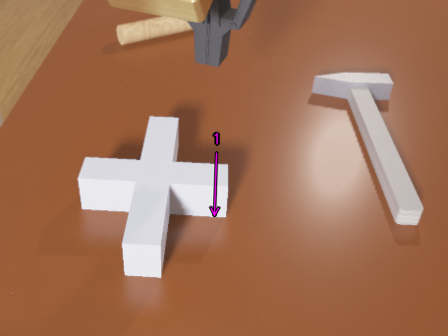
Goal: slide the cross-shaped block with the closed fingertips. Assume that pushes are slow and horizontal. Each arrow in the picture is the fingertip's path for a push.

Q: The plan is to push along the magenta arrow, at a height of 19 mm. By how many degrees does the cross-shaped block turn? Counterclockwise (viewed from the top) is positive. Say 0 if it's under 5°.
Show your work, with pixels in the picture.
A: The push goes from (216, 152) to (214, 215).
In the picture, it goes mostly down.
The center of mass is at (154, 186).
The push's line passes right of the center of mass.
Pushing down, right of the center of mass, turns it clockwise.
Answer: -40
